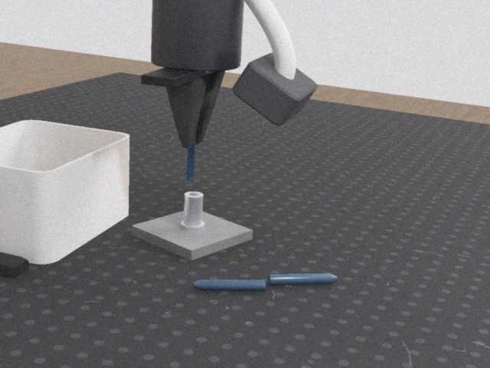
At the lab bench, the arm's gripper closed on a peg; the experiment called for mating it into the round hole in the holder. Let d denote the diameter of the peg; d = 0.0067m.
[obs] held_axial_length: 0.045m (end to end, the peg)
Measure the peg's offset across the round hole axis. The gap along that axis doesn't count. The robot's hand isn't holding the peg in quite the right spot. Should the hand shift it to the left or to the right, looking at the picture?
It should shift it to the right.

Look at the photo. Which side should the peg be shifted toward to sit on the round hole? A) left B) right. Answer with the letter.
B

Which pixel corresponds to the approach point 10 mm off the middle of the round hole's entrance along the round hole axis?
[194, 181]

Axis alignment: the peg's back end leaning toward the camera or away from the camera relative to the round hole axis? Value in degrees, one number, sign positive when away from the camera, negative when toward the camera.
0

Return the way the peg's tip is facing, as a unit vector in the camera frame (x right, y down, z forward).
[-0.06, 0.95, 0.30]

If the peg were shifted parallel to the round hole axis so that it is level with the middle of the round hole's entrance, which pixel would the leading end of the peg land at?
[188, 193]

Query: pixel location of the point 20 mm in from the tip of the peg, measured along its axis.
[190, 153]

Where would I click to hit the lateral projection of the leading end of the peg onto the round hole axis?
[194, 181]

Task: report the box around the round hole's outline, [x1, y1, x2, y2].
[188, 192, 199, 196]

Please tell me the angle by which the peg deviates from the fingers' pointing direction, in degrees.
0°

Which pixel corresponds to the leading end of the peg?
[189, 180]

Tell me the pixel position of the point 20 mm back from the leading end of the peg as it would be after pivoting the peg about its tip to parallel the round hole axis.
[190, 153]

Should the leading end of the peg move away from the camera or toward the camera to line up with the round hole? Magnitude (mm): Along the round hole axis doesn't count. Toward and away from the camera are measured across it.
Unclear from this view: somewhere between 3.0 mm toward and 7.0 mm away. A closer look or another angle would help.

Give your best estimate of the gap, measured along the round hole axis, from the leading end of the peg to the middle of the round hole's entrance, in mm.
9.5 mm

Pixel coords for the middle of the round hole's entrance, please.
[193, 194]
